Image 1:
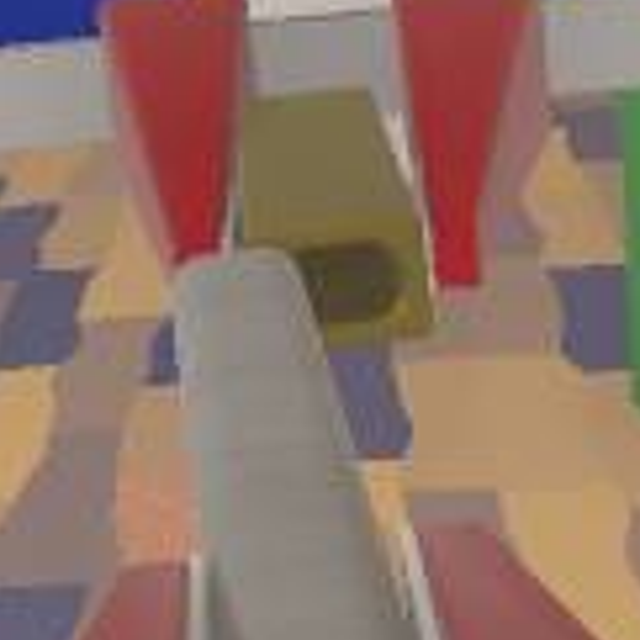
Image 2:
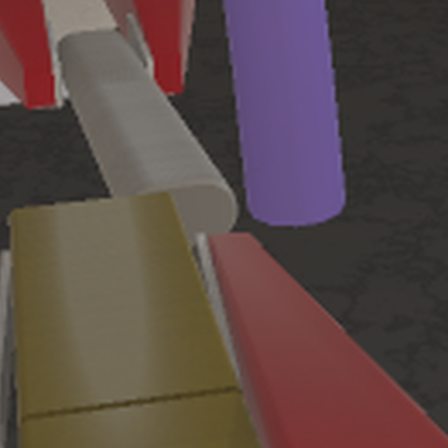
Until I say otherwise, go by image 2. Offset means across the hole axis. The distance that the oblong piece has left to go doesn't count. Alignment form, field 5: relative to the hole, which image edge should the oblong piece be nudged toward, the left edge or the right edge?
Left edge
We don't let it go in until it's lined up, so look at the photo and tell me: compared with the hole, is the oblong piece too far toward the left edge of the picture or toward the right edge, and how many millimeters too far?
Toward the right edge, 12.3 mm
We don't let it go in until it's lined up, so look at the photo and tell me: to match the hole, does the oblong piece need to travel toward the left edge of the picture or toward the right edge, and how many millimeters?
Toward the left edge, 12.3 mm
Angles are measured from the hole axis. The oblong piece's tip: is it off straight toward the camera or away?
Toward, by 3°.
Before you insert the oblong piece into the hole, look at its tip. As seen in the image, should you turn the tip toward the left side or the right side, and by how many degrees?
The left side, 4 degrees
